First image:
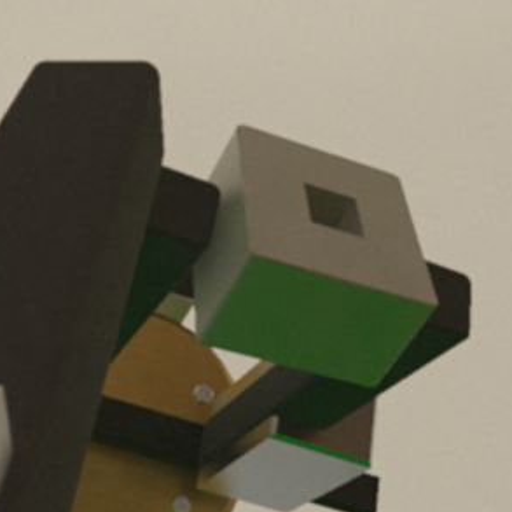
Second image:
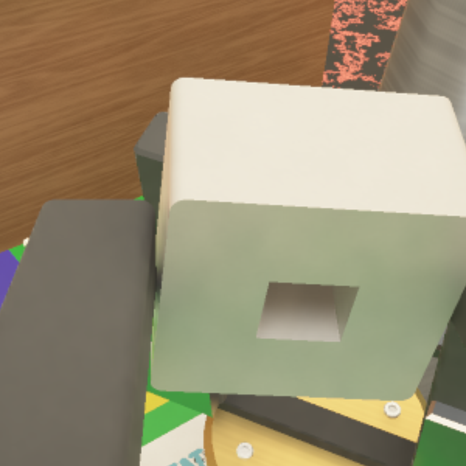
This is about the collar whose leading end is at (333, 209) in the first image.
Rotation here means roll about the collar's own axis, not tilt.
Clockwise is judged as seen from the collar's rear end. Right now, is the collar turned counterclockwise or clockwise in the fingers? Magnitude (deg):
Clockwise, 6°
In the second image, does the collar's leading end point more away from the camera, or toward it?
Away
